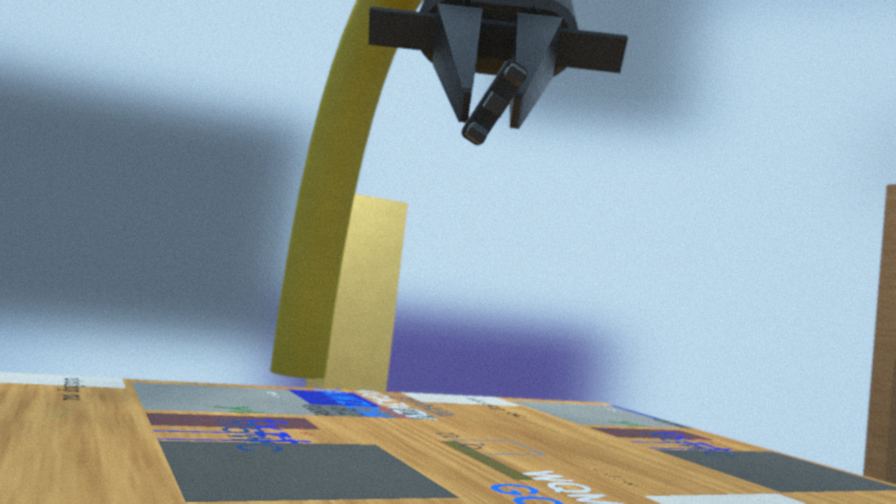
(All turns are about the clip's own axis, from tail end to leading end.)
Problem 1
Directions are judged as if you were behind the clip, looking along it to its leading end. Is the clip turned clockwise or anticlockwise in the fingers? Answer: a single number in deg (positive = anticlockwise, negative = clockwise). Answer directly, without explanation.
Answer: 27
